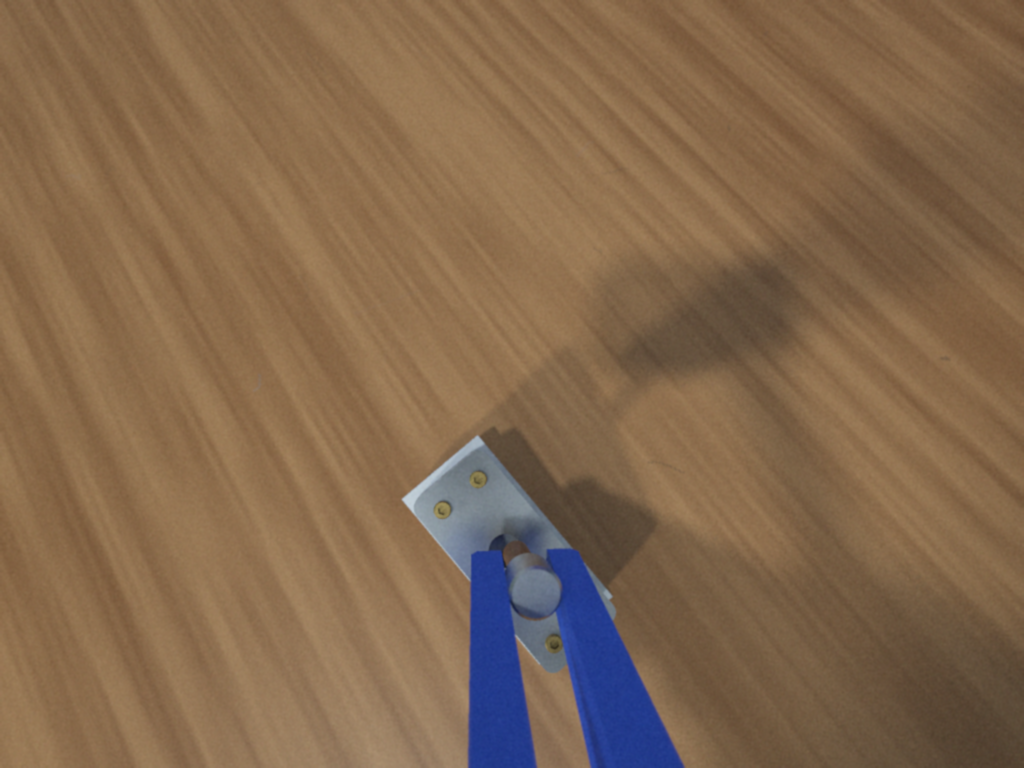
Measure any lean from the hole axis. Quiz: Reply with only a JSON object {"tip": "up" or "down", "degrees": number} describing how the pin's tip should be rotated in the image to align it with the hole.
{"tip": "down", "degrees": 2.7}
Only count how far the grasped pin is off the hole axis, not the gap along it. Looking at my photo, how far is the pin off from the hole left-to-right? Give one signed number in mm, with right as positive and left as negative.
+1.8 mm
